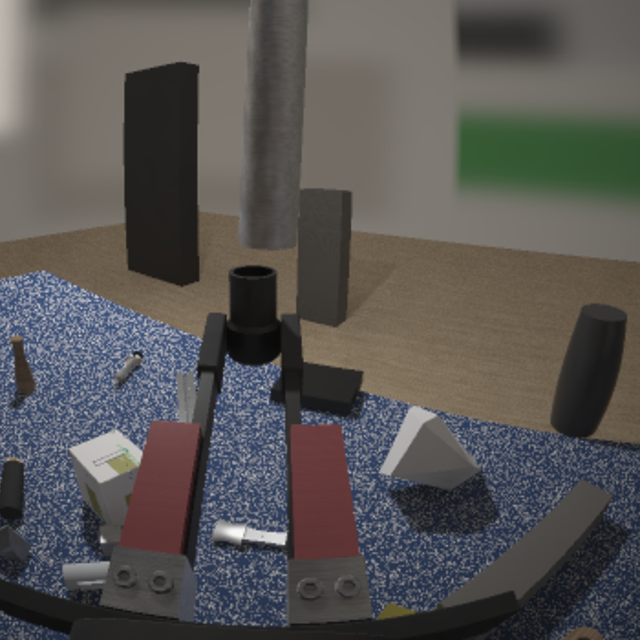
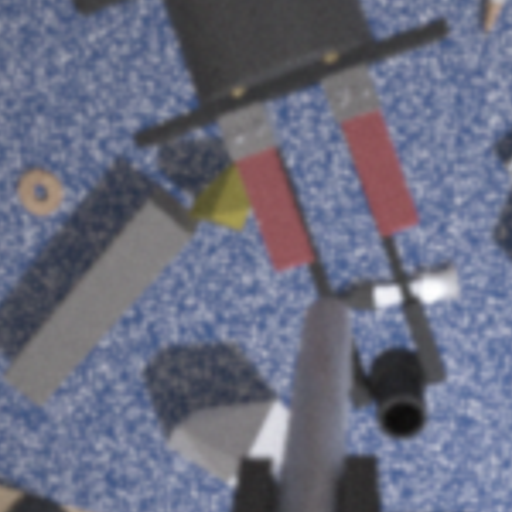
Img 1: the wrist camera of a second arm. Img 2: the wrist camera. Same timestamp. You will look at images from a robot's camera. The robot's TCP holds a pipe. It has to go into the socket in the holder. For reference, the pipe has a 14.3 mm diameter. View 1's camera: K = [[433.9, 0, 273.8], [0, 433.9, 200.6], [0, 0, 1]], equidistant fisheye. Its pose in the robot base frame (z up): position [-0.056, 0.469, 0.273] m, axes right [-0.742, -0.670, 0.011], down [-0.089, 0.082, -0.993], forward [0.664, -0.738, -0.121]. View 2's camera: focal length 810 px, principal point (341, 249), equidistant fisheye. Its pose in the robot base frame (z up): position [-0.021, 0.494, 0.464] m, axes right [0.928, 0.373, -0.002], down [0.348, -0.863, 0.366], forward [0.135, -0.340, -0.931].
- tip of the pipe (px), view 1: (267, 243)
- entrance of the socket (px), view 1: (252, 271)
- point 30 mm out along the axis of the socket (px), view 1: (252, 193)
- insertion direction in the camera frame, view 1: [-0.01, 0.99, 0.12]
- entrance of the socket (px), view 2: (402, 419)
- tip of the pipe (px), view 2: (327, 319)
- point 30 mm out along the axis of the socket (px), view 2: (409, 470)
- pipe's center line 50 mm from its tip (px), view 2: (318, 416)
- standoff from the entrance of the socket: 24 mm
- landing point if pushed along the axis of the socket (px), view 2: (328, 286)
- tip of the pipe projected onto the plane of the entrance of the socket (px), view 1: (267, 332)
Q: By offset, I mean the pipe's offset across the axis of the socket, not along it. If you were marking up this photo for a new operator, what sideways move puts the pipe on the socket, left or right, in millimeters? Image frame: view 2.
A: Right, 22 mm
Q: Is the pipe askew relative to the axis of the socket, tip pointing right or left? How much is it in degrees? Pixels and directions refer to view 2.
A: right, 2°
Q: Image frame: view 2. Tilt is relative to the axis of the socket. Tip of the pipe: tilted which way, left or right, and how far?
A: 2° to the right
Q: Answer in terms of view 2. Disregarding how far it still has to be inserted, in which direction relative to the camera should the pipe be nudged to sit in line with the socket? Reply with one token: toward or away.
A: away
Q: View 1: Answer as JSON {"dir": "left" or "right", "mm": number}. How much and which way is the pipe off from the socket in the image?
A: {"dir": "right", "mm": 4}
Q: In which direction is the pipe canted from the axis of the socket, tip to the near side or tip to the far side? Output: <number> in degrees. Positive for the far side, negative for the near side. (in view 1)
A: -1
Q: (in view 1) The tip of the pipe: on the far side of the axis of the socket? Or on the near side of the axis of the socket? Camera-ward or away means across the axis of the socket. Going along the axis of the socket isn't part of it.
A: near side
